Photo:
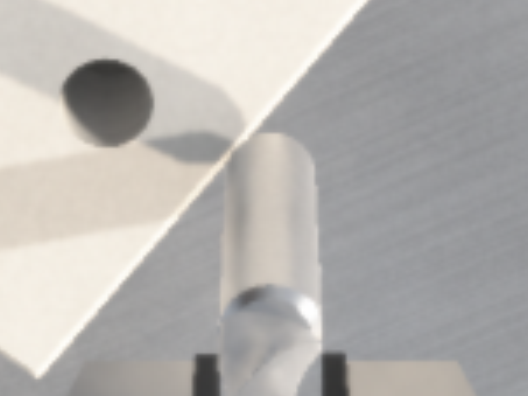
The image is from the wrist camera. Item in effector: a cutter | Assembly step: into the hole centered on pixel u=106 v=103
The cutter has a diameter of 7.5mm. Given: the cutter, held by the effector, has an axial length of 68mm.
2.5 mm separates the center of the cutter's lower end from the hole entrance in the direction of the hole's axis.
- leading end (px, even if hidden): [270, 171]
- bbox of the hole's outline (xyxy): [58, 58, 153, 147]
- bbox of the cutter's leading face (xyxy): [234, 137, 305, 203]
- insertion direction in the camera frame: [-0.02, -0.48, 0.88]
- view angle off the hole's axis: 22°
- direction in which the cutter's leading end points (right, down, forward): [0.02, -0.48, 0.88]
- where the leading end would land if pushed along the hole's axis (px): [268, 159]
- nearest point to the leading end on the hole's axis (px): [105, 115]
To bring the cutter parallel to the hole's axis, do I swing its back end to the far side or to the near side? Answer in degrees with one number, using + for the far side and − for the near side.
0
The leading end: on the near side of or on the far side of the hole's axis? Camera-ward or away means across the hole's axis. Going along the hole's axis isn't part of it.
far side
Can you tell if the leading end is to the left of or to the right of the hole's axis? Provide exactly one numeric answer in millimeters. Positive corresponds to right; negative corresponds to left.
13.6
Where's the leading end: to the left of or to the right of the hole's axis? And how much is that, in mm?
right, 13.6 mm
